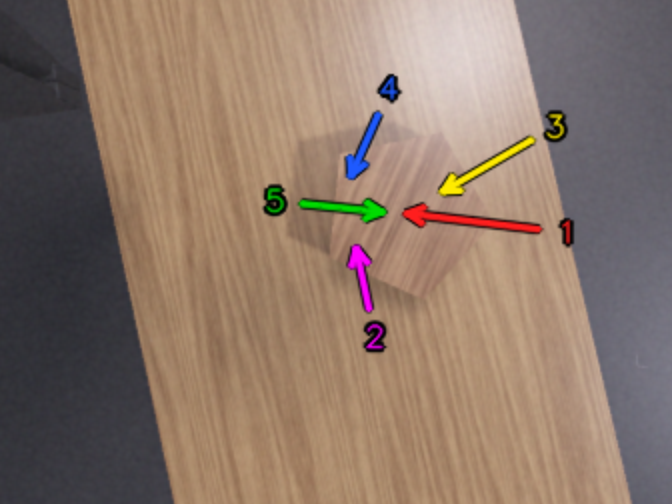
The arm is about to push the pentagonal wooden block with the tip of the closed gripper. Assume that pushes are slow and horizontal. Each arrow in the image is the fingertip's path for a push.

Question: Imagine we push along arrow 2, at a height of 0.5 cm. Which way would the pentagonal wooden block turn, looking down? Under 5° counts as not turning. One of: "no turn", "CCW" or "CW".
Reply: CW
